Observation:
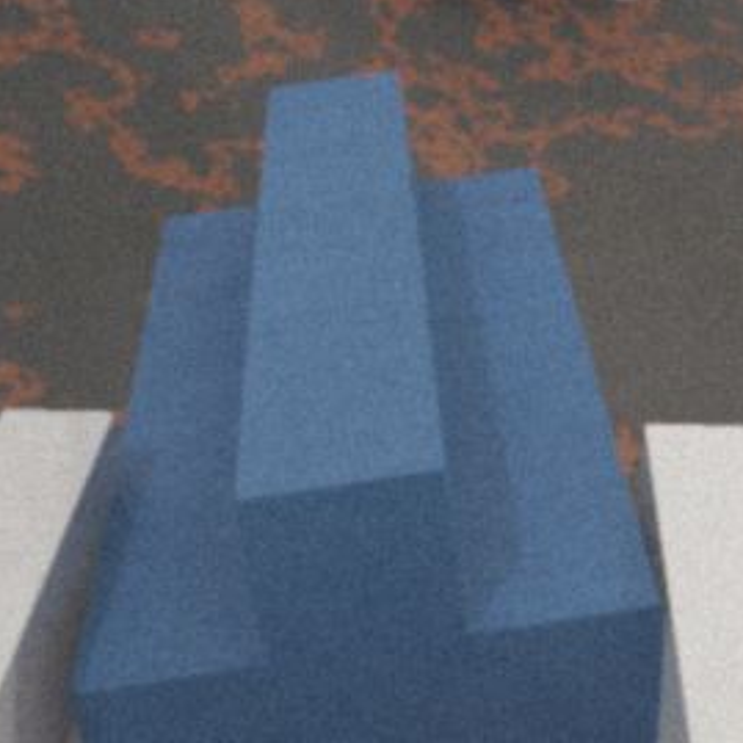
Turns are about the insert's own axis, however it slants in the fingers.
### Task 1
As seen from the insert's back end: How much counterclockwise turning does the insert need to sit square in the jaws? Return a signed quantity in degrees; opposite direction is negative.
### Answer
-7
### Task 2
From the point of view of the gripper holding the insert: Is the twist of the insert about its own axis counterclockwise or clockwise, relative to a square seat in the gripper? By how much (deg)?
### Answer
7° counterclockwise
